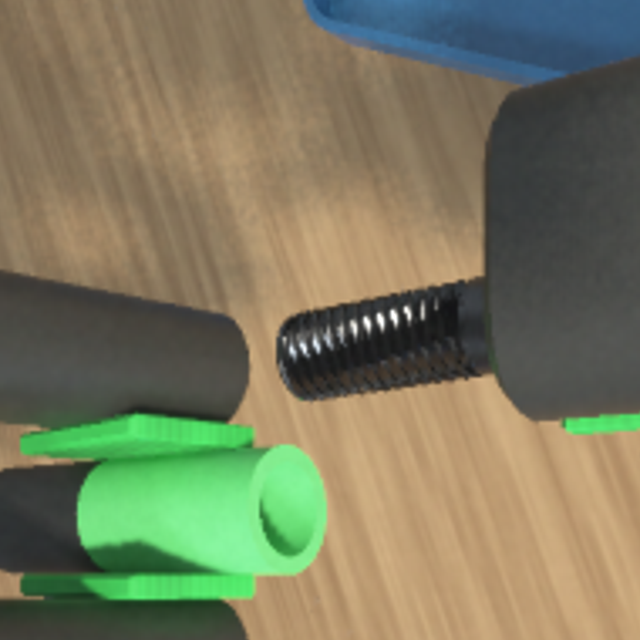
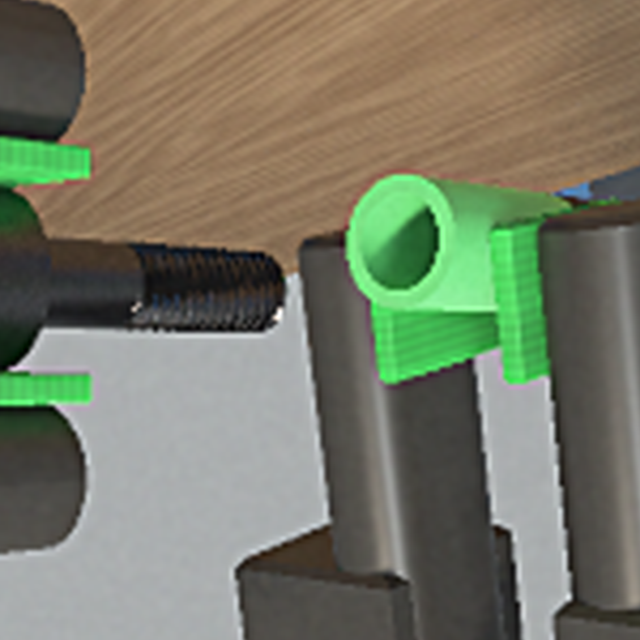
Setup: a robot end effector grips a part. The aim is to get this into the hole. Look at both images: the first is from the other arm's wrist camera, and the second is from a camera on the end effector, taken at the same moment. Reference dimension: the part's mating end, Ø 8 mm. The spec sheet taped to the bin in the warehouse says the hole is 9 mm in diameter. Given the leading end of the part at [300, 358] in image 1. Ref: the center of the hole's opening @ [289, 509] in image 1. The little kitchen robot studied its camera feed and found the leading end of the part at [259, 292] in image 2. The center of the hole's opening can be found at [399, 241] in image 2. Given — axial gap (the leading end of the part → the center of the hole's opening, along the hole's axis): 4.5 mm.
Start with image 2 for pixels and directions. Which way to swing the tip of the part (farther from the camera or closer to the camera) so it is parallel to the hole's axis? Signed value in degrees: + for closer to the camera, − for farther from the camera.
-1.7

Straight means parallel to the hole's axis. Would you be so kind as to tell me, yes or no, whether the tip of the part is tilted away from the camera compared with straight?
No

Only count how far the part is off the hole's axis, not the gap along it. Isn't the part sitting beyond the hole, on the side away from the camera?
Yes

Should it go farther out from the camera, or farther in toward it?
Farther in toward the camera, 12.7 mm.

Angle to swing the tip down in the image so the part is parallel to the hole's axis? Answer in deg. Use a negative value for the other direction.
-0.3
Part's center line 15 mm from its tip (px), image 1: [449, 332]
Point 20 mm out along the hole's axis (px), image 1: [479, 501]
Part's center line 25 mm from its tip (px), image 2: [49, 282]
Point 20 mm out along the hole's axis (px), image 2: [247, 229]
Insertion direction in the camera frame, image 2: [0.73, -0.02, 0.69]
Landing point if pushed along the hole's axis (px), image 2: [291, 293]
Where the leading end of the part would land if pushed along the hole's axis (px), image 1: [260, 363]

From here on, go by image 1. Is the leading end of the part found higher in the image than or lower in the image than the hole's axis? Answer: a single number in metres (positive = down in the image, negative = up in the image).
-0.0136

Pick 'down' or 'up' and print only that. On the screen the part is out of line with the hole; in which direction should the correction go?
down
